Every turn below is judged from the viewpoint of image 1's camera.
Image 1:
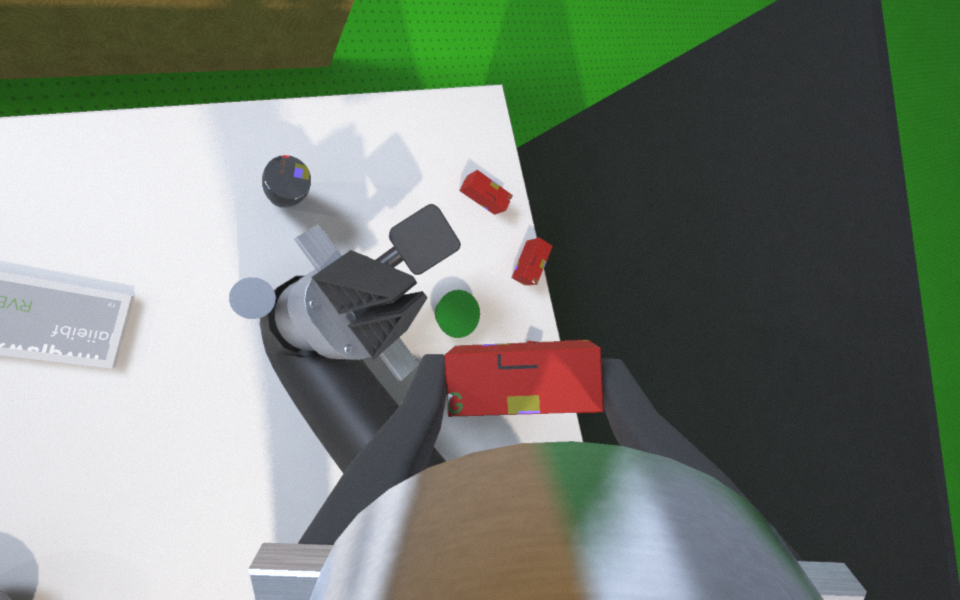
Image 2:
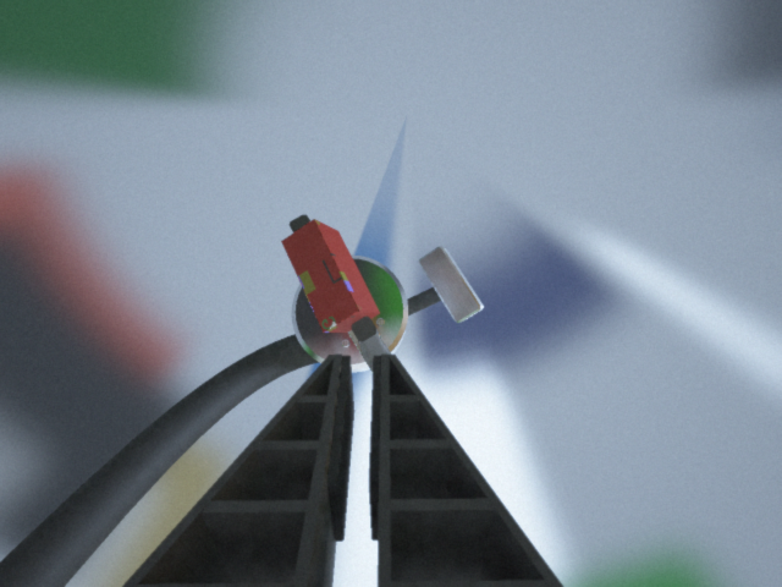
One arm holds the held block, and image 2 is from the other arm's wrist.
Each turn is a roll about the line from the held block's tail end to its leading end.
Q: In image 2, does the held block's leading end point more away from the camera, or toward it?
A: Toward

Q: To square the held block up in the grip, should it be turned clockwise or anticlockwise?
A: Clockwise

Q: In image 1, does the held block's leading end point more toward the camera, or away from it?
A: Away
